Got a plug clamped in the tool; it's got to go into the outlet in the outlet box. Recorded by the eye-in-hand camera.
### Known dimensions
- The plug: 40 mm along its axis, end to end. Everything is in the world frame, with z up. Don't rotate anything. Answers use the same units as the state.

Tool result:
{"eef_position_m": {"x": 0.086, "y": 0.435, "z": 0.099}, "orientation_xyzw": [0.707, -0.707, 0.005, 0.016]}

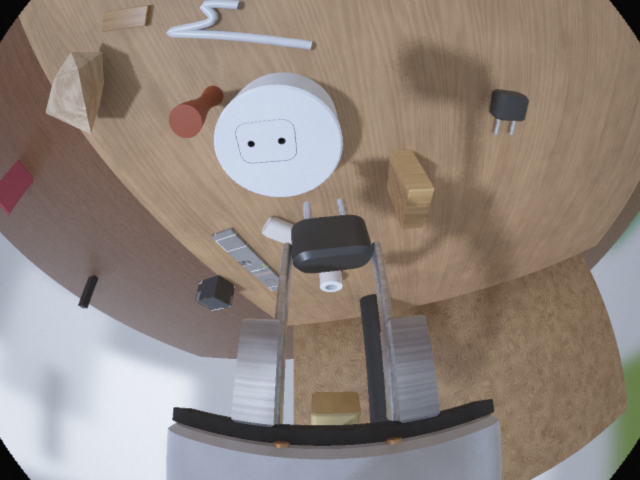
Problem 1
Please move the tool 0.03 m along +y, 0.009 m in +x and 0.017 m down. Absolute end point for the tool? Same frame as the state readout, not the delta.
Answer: {"x": 0.095, "y": 0.465, "z": 0.082}
